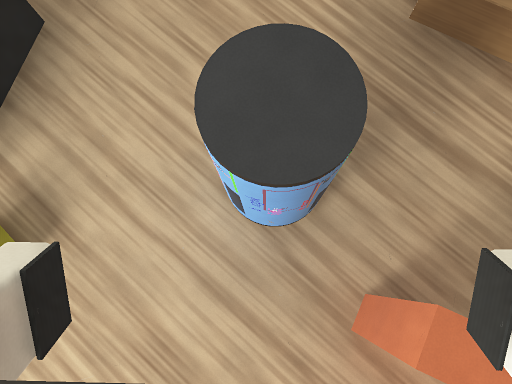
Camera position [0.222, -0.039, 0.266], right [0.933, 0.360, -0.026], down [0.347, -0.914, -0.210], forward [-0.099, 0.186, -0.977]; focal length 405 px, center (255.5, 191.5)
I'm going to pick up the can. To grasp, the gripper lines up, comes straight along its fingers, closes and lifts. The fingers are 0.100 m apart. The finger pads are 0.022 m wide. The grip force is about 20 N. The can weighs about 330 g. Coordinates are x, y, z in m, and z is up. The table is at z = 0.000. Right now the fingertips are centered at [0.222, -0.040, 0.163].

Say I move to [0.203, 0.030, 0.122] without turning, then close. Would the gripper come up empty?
No.

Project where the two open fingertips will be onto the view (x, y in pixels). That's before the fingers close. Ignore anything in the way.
[154, 87] and [416, 88]

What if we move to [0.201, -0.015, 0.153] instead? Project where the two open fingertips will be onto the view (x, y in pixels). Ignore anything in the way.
[56, 173] and [403, 176]

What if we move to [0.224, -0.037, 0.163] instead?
[79, 270] and [484, 277]

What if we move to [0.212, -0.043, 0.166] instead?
[15, 277] and [430, 285]
